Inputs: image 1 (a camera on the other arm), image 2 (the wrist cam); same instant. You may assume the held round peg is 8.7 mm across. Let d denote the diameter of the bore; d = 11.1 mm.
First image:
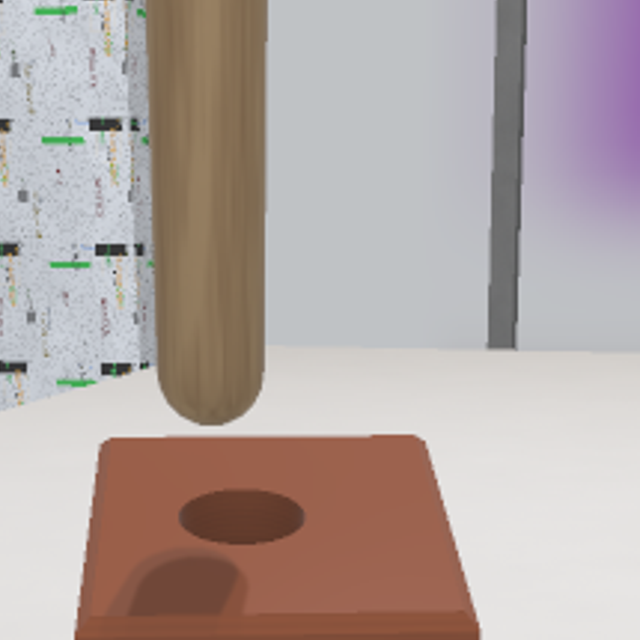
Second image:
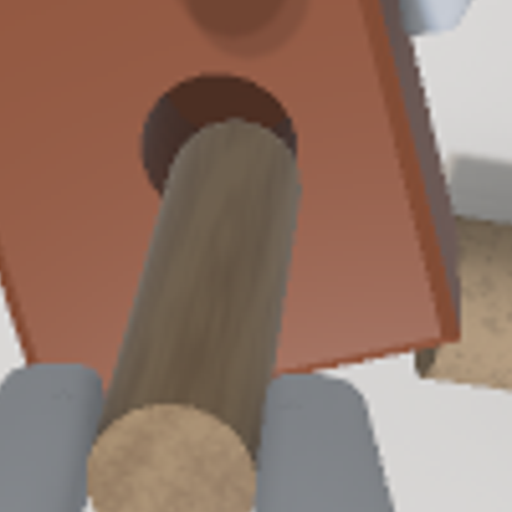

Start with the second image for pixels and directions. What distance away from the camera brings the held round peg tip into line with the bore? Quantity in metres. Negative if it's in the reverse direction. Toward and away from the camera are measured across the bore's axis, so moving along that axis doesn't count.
0.0025
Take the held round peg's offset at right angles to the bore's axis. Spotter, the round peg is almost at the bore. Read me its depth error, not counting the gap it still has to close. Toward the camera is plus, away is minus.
+2.5 mm
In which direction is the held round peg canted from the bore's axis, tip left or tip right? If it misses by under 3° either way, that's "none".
none
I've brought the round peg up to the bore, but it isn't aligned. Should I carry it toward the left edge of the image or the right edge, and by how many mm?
The left edge, 1.6 mm
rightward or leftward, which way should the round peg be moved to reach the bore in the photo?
leftward
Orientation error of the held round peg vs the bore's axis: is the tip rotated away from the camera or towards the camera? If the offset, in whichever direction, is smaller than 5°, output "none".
none
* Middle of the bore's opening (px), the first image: (241, 516)
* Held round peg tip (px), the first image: (211, 420)
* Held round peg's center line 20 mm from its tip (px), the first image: (208, 172)
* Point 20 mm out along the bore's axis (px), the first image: (239, 288)
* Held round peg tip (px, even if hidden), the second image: (239, 166)
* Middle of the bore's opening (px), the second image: (218, 149)
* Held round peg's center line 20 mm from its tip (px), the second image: (215, 275)
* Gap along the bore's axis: 0.0095 m
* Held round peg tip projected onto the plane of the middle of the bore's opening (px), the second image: (246, 119)
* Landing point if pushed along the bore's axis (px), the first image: (213, 524)
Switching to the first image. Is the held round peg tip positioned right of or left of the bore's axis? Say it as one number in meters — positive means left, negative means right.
0.0025
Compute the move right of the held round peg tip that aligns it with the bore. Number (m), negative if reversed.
0.0025
